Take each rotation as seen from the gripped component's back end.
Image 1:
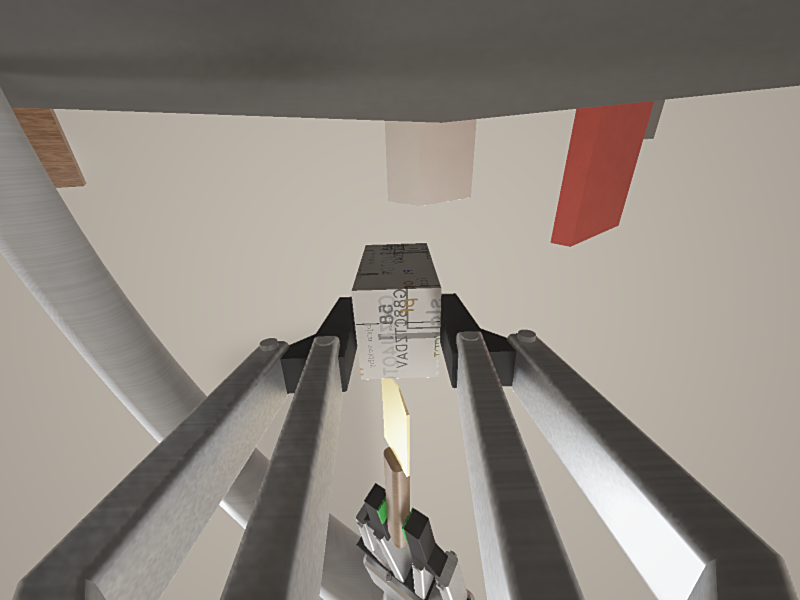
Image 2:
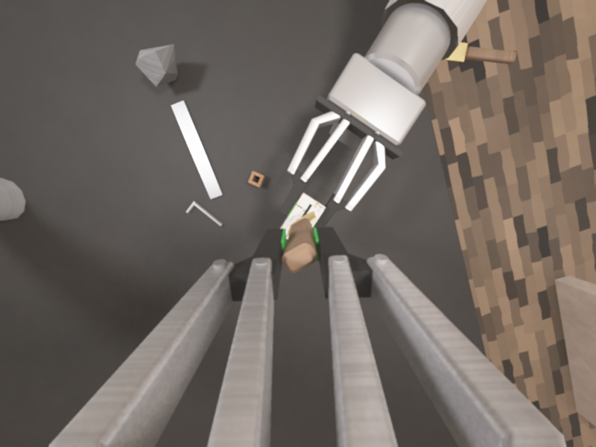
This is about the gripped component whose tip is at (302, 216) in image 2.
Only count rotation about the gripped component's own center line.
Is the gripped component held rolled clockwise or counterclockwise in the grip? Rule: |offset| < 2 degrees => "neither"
Counterclockwise

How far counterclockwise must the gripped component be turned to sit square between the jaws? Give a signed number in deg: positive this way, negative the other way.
-29.3
